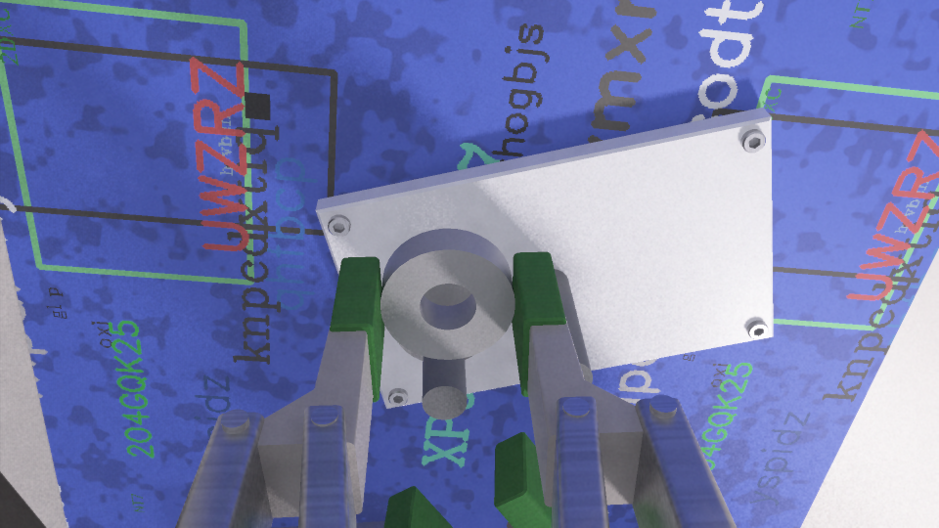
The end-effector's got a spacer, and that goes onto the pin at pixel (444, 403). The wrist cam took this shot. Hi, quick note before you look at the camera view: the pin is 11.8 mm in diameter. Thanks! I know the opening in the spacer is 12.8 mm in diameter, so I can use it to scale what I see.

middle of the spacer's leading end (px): [447, 283]
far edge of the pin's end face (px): [445, 419]
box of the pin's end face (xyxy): [422, 386, 466, 419]
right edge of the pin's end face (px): [467, 402]
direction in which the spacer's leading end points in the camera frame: [-0.04, -0.54, 0.84]
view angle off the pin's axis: 42.1°
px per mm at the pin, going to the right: 3.8
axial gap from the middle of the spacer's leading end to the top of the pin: 1.8 mm
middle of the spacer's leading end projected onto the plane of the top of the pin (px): [447, 279]
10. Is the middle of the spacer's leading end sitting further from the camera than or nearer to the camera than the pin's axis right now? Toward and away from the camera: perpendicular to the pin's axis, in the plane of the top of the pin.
nearer
